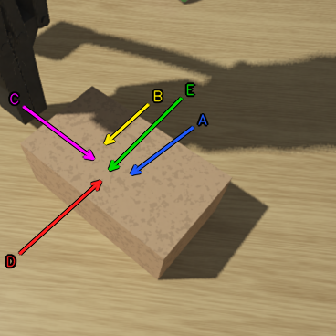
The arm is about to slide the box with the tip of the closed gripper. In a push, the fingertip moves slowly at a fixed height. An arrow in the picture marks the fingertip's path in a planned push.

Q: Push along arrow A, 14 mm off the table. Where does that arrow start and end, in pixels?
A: From [192, 127] to [131, 173]

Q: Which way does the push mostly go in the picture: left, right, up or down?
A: left

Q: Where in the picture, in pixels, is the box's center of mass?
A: [123, 178]

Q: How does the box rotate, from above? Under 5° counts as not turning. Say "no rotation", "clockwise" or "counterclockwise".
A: no rotation
